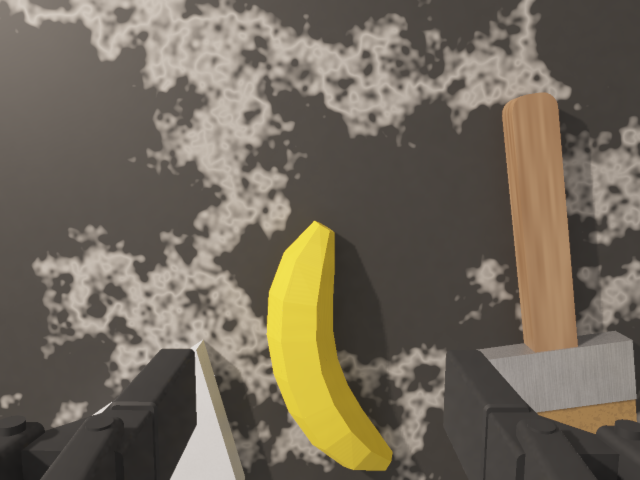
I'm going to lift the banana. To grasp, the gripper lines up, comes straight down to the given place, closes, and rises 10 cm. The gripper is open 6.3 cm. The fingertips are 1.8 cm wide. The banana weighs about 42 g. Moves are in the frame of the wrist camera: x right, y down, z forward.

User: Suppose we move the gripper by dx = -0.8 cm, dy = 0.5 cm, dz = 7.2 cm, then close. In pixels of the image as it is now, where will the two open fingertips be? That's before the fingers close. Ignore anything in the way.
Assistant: [218, 349] and [379, 350]

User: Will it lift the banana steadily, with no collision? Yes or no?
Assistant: No
